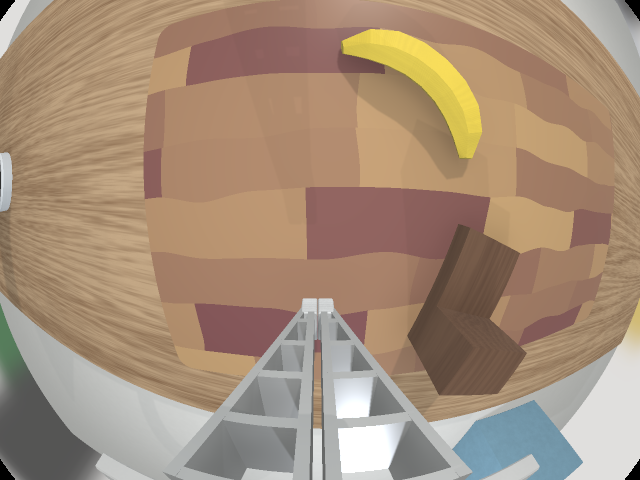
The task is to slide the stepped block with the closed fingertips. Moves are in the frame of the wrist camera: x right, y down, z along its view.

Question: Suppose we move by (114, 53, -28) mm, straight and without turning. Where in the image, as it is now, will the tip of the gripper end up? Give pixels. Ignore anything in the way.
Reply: (501, 388)

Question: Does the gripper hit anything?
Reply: Yes
